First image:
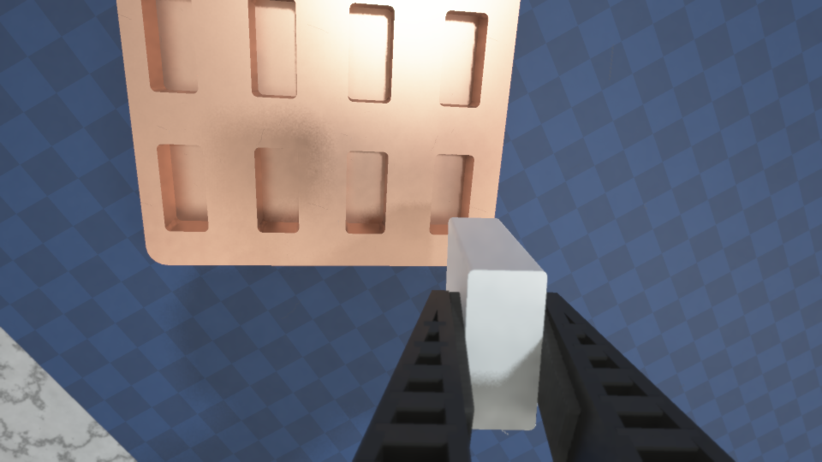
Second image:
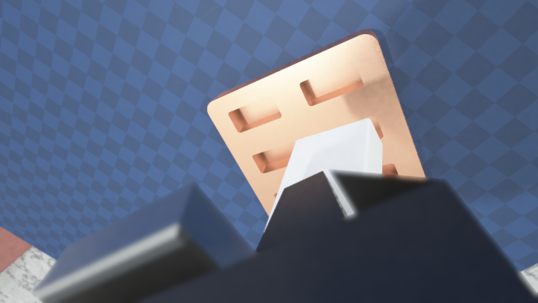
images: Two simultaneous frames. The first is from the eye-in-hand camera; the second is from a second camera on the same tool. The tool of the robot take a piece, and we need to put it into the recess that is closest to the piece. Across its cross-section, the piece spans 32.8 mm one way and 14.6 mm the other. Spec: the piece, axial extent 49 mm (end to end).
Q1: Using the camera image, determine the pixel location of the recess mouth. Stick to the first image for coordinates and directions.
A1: (451, 195)
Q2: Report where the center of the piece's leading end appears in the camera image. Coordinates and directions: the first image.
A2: (471, 273)
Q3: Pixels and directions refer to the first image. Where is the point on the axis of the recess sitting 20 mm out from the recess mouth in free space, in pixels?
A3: (462, 210)
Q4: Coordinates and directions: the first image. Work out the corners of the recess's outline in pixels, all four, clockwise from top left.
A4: (435, 153), (474, 155), (466, 235), (429, 234)
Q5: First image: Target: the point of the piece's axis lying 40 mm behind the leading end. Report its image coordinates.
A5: (495, 332)
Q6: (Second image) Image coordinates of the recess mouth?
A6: (330, 84)
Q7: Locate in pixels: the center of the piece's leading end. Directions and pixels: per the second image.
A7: (337, 143)
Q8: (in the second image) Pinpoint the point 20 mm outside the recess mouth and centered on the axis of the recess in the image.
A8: (327, 96)
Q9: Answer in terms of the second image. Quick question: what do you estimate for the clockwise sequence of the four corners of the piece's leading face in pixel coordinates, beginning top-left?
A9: (295, 140), (369, 117), (383, 146), (310, 164)
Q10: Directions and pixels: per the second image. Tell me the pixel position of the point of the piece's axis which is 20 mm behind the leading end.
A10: (330, 176)
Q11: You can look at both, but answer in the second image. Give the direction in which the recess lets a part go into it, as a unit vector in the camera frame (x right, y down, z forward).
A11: [0.25, -0.48, 0.84]
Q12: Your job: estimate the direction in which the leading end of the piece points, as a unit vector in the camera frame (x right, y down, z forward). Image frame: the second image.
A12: [0.28, -0.61, 0.74]
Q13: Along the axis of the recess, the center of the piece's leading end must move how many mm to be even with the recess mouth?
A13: 64.0 mm
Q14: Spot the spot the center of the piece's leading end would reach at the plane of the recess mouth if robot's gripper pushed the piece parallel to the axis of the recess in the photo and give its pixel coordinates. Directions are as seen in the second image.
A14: (344, 91)
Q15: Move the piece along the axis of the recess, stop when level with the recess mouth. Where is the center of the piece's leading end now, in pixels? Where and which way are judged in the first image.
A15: (434, 208)
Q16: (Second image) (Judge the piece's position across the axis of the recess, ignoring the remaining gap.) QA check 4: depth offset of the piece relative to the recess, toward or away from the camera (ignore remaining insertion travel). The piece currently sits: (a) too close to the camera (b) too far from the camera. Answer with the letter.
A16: b
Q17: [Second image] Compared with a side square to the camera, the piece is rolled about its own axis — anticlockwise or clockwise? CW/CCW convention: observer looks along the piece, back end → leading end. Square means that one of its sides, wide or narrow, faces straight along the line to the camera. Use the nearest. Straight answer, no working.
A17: Anticlockwise
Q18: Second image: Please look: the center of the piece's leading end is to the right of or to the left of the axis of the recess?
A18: Right
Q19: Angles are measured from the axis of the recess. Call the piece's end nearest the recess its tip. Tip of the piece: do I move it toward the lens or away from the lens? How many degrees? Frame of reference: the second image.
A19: Away from the lens, 10°
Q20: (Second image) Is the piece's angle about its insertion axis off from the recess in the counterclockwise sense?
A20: Yes.
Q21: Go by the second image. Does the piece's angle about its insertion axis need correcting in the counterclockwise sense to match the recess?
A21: No.
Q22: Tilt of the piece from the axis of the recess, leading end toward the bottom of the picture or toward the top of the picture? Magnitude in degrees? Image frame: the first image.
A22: Down, 7 degrees
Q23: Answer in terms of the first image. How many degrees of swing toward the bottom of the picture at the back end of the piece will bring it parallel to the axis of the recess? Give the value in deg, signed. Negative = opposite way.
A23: 7
